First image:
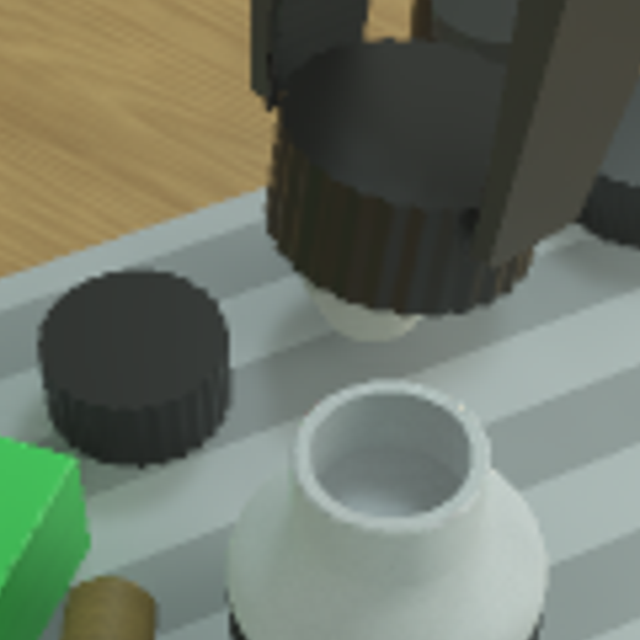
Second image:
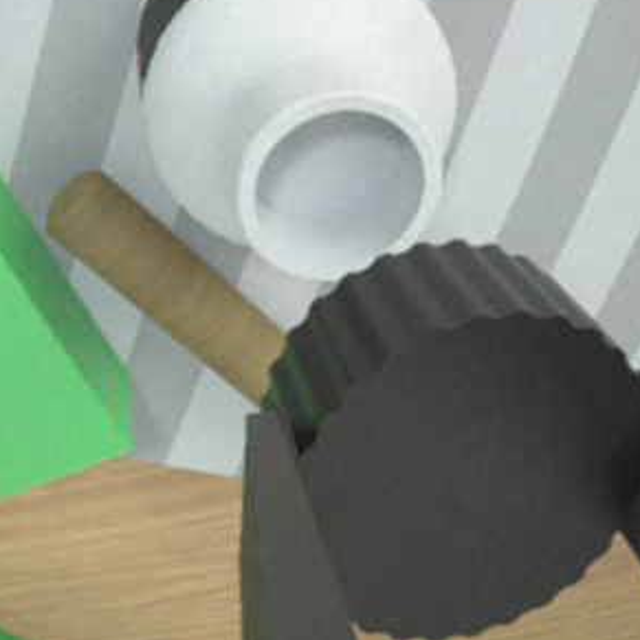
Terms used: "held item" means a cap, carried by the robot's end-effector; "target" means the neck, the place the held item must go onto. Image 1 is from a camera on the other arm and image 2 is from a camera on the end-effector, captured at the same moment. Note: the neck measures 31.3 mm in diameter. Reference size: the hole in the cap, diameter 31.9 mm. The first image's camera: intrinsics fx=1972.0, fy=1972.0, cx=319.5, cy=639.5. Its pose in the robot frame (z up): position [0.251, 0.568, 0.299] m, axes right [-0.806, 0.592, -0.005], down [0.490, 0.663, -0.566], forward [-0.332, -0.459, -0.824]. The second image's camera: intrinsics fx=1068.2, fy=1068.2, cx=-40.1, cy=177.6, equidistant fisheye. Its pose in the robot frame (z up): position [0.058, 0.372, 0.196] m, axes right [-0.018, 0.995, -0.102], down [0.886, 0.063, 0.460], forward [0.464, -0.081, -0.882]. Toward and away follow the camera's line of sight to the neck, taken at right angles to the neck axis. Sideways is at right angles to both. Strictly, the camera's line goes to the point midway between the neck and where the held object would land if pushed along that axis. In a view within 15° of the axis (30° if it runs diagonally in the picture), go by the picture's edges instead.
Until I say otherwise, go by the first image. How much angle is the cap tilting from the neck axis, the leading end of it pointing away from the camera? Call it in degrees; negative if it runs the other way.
-6
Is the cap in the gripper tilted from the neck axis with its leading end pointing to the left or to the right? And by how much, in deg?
7° left
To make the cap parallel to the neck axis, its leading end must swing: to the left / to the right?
right
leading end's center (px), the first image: (400, 226)
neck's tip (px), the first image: (390, 453)
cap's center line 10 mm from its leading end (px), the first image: (412, 166)
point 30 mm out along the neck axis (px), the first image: (395, 318)
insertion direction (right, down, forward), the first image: [0.01, 0.57, 0.82]
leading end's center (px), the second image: (428, 402)
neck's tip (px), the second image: (340, 192)
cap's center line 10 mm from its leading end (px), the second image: (456, 452)
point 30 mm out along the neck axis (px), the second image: (390, 310)
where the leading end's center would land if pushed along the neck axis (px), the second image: (341, 190)
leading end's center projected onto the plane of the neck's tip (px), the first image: (391, 452)
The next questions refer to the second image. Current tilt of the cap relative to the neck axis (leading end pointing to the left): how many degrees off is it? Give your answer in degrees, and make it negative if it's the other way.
5
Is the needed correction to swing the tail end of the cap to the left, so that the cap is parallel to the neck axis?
yes
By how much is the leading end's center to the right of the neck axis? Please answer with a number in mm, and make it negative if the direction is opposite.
0.1
